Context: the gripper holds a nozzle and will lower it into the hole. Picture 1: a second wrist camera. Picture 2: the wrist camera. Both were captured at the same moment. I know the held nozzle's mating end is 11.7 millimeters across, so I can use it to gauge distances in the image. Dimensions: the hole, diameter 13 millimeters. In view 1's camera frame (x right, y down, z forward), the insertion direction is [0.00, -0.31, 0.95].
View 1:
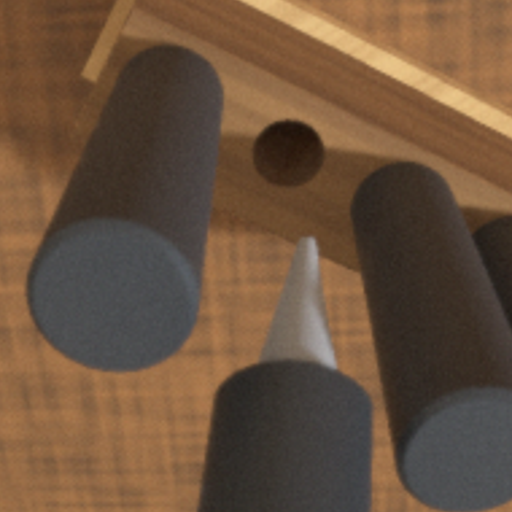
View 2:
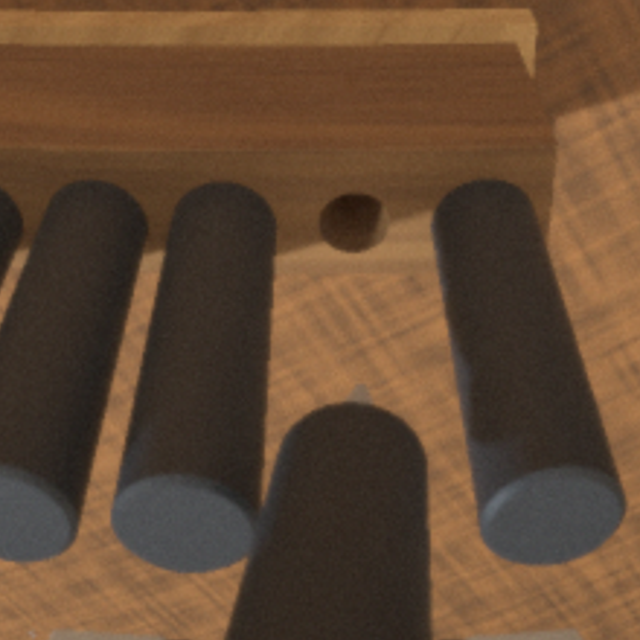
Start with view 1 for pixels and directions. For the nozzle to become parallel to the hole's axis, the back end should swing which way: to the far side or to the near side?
near side

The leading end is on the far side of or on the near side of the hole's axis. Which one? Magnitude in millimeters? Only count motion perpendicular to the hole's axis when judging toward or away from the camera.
2.7 mm to the near side

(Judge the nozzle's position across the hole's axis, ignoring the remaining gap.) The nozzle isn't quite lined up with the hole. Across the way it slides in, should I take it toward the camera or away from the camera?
away

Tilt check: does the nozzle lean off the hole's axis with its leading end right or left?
right

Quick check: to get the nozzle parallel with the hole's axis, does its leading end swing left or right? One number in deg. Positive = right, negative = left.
-6
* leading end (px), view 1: [306, 242]
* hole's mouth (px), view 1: [288, 153]
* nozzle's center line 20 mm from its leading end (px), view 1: [297, 355]
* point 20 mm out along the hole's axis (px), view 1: [291, 197]
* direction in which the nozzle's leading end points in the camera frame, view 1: [0.09, -0.61, 0.79]
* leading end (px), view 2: [360, 390]
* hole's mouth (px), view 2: [354, 223]
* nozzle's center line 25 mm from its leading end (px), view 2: [352, 458]
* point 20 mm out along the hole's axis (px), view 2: [357, 287]
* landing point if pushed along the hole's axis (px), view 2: [352, 238]
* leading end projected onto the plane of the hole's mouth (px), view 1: [297, 138]

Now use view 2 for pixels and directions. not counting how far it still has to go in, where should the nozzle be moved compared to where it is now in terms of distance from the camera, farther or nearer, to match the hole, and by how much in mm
nearer, 3.2 mm

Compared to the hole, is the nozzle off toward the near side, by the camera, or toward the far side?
Toward the far side, 3.2 mm.
